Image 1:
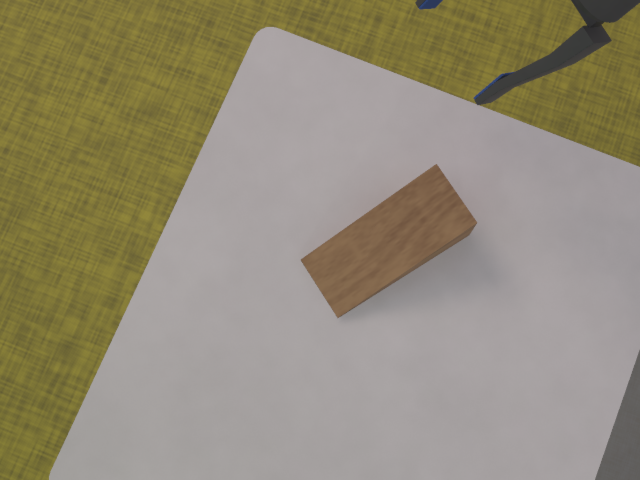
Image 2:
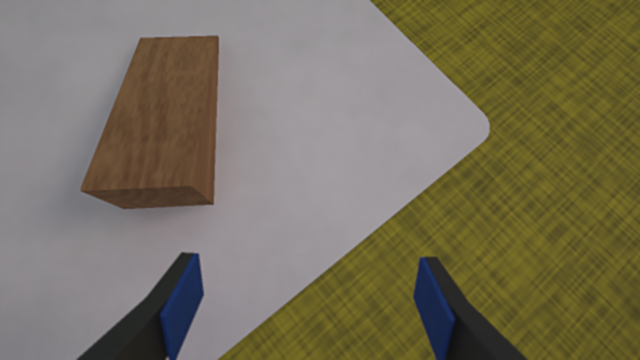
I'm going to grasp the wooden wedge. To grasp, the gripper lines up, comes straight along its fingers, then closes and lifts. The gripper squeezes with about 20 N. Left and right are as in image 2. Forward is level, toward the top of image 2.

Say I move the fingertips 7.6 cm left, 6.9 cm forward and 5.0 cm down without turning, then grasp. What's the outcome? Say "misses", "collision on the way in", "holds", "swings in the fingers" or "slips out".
holds
